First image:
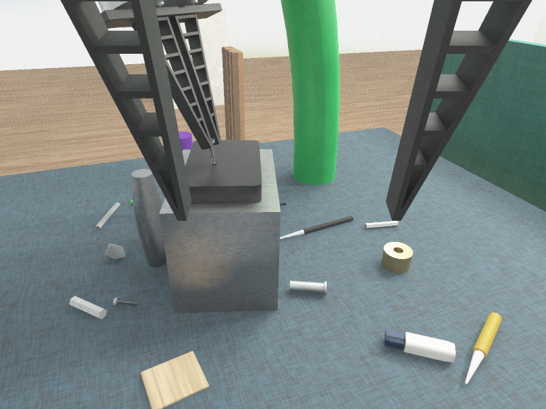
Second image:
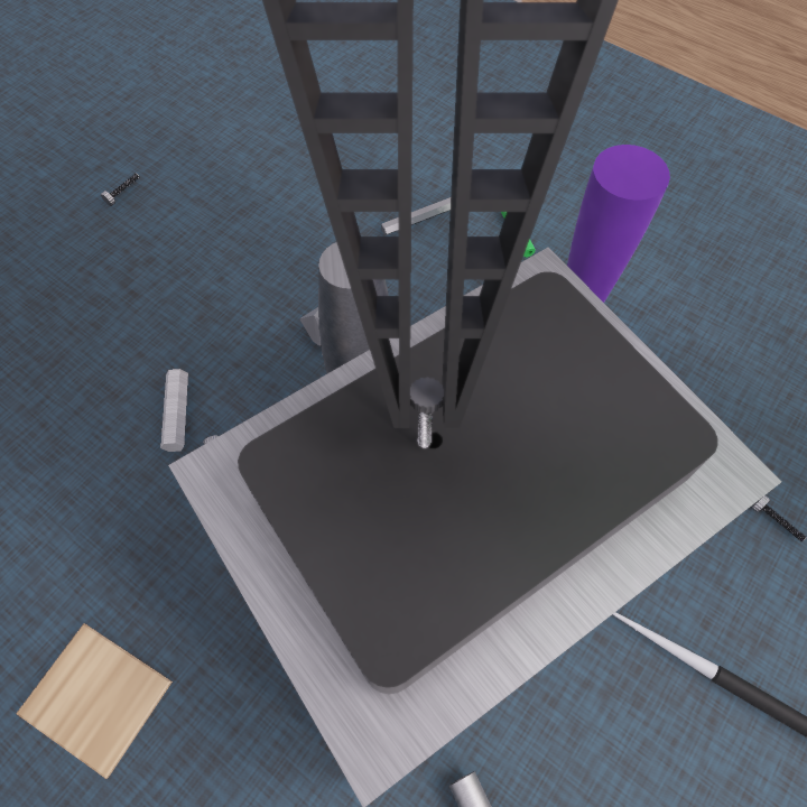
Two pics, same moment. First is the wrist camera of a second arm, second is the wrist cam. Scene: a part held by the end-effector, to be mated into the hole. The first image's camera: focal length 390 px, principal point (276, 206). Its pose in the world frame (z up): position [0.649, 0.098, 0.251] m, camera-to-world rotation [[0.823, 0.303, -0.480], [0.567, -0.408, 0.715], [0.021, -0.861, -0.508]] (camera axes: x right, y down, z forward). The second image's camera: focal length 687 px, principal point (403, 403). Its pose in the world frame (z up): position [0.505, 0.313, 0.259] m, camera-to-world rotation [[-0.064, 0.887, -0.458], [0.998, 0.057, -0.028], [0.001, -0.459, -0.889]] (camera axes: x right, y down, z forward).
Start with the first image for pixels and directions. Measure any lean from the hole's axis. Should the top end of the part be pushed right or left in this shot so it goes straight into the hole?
Right.
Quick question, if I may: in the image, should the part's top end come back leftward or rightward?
It should come back 4° rightward.
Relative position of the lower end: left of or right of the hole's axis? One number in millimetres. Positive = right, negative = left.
0
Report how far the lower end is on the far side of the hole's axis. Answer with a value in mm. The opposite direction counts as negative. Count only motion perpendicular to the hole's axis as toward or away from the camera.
-2
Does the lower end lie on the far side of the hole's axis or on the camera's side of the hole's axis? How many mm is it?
2 mm to the camera's side
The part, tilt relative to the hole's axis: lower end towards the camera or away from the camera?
towards
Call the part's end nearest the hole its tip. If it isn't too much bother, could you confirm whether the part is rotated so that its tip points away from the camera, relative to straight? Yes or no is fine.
No
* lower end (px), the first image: (213, 163)
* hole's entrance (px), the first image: (214, 163)
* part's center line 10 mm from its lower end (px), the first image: (211, 152)
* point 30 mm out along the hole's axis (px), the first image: (211, 129)
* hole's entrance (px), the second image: (432, 439)
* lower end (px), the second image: (424, 442)
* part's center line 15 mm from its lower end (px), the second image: (426, 407)
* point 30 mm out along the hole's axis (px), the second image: (439, 374)
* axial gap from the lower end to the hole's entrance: 1 mm
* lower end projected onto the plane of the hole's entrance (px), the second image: (424, 444)
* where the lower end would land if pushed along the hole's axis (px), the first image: (213, 165)
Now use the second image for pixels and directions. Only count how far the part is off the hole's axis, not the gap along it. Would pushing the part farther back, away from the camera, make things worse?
No
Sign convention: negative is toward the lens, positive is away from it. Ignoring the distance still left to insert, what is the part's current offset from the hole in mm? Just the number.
-1
